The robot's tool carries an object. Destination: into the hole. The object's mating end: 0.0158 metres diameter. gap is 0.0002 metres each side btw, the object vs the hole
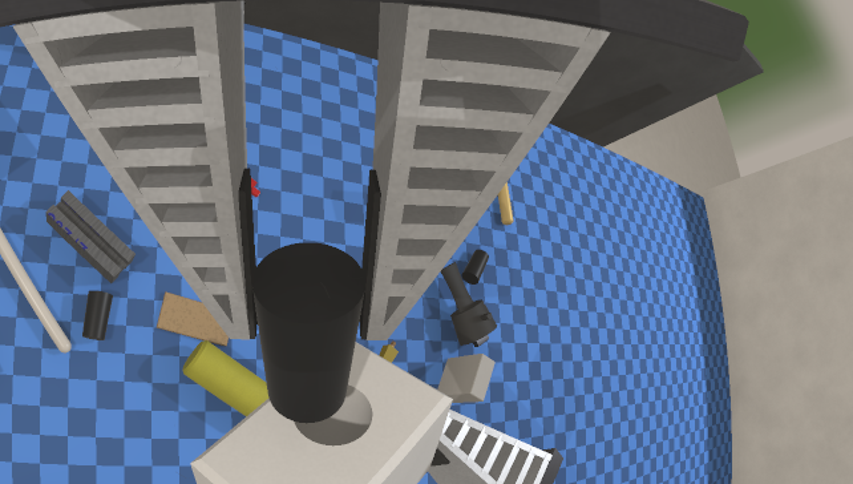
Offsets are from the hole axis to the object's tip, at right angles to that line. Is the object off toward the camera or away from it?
toward
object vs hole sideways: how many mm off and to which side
5.1 mm, left
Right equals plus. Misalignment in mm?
-5.1 mm
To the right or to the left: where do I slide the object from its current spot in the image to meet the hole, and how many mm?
To the right, 5.1 mm
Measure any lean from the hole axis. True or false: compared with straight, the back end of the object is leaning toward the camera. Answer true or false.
true
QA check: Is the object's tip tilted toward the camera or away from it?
The tip is tilted 6° away from the camera.
